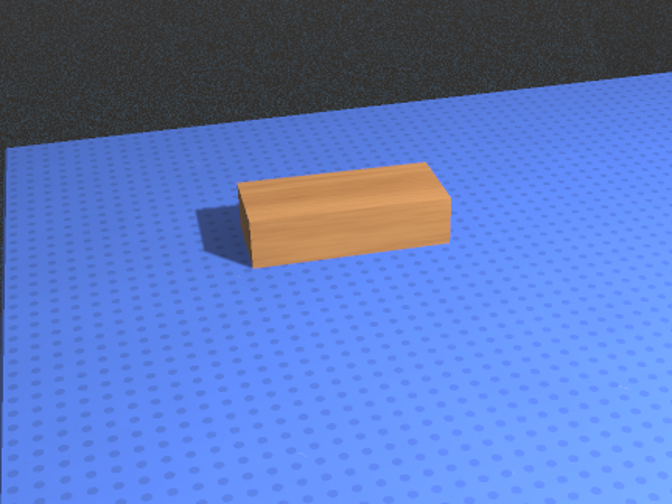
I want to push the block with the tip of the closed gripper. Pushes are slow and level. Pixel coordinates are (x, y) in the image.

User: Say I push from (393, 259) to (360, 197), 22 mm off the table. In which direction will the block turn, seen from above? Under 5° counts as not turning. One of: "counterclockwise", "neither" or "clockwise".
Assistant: counterclockwise
